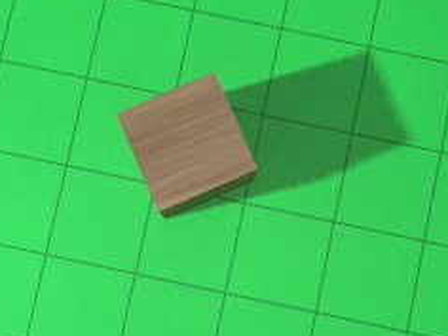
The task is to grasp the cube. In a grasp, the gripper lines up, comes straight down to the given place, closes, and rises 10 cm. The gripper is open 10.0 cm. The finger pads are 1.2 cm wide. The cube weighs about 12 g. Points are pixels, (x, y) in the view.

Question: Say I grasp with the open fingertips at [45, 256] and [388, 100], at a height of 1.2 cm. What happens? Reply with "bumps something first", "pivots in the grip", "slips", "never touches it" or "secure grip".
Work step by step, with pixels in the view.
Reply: Way in: clear.
The fingers overlap it by 1.5 cm from their tips.
Width at the pads: 2.6 cm
Once gripped, the pads press on it head-on.
Weight: about 12 g
Center of mass: [189, 149], 1.1 cm horizontally from the middle of where it's gripped
The pads can hold that.
Answer: secure grip
